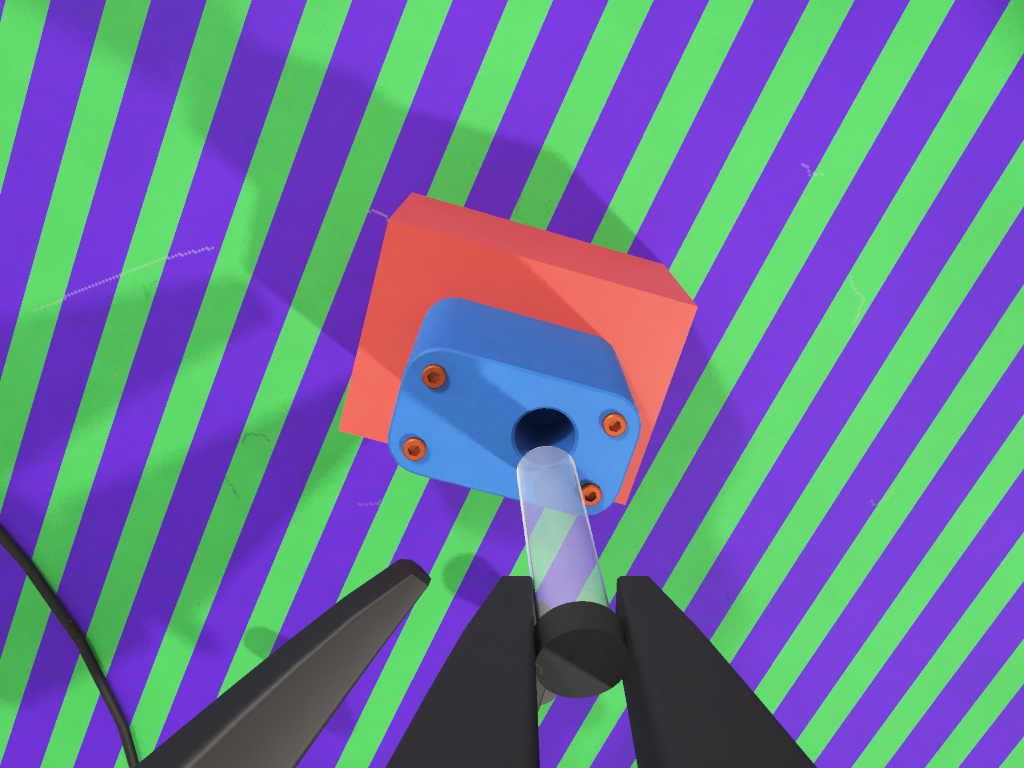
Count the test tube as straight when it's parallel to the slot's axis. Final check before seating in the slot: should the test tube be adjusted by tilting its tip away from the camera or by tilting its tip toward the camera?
It should be adjusted by tilting its tip 10° away from the camera.

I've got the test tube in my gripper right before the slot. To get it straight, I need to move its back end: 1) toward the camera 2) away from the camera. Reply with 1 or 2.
1

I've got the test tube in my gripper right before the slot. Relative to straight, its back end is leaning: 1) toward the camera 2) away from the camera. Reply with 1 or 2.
2

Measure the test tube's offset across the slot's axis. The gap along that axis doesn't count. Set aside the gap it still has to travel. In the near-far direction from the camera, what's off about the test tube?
It's too far from the camera.

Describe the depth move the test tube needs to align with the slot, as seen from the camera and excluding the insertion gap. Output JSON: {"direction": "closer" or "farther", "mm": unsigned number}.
{"direction": "closer", "mm": 4}

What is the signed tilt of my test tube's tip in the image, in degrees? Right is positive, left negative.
-3°
